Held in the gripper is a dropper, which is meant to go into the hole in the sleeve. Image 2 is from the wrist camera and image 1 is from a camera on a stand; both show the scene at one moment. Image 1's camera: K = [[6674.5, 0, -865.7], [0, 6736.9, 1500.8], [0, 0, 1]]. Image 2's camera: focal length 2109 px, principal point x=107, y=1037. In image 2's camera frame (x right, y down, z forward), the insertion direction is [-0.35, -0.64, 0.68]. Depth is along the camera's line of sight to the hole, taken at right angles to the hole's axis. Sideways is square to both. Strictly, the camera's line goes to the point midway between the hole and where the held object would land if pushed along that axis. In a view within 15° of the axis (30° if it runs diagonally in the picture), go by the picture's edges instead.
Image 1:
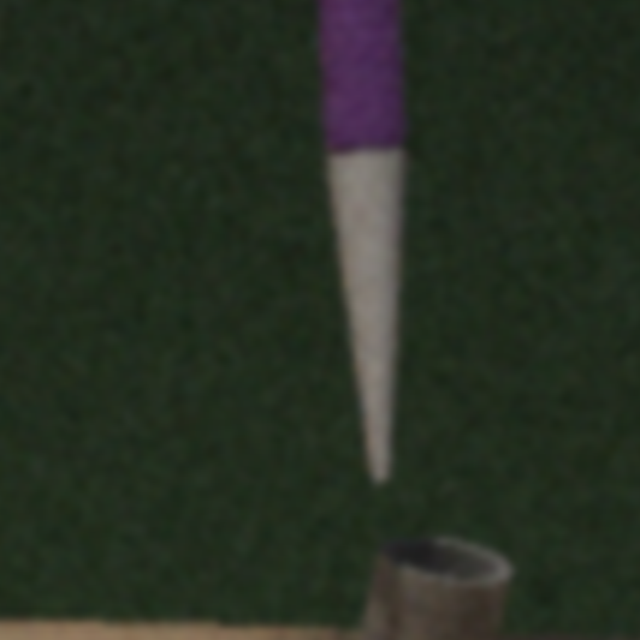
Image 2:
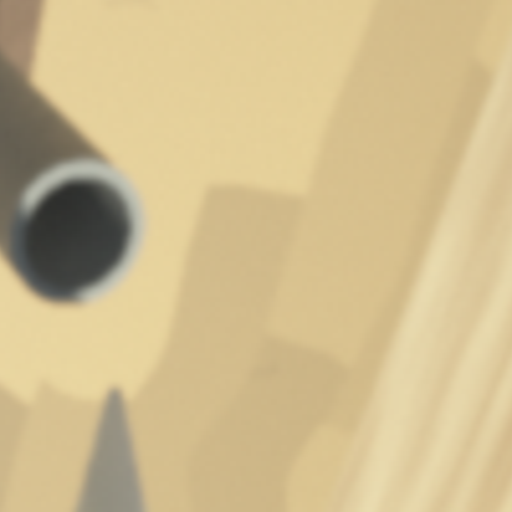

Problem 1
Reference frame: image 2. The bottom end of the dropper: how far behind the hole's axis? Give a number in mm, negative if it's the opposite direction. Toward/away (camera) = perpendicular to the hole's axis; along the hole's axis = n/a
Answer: 8.3

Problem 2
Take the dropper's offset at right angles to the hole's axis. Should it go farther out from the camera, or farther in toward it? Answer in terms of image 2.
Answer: Farther in toward the camera, 8.3 mm.

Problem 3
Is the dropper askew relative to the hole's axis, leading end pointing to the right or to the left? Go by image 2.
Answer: right

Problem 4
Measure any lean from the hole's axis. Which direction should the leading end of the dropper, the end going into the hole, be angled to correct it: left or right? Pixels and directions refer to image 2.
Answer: left

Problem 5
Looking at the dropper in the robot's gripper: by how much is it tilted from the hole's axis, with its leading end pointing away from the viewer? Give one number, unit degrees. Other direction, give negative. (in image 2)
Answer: 14.9

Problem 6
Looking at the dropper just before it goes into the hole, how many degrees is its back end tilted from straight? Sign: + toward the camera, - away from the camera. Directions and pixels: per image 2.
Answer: +14.9°

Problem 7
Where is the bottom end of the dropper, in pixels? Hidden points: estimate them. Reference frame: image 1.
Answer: x=380, y=480

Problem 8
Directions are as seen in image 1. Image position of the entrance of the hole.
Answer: x=445, y=560

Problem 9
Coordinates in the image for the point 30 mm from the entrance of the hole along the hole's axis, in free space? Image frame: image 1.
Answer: x=510, y=249

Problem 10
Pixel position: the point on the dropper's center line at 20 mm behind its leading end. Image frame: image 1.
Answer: x=370, y=259

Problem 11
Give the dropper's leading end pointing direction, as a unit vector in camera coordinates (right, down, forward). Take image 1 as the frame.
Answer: [0.07, 0.99, 0.15]

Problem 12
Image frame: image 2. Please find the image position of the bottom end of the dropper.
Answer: x=114, y=394

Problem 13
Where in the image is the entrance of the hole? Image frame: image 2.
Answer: x=78, y=235

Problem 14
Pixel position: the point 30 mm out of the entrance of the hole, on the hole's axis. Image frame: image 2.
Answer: x=214, y=384

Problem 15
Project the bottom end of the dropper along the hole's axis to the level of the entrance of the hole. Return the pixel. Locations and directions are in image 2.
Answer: x=78, y=351

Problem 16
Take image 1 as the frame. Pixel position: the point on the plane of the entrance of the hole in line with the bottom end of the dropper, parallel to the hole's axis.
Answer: x=362, y=571

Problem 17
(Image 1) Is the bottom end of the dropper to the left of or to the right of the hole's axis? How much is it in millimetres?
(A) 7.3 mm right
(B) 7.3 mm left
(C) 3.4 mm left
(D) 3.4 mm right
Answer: B

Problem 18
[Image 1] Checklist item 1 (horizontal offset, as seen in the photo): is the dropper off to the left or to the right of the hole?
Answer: Left
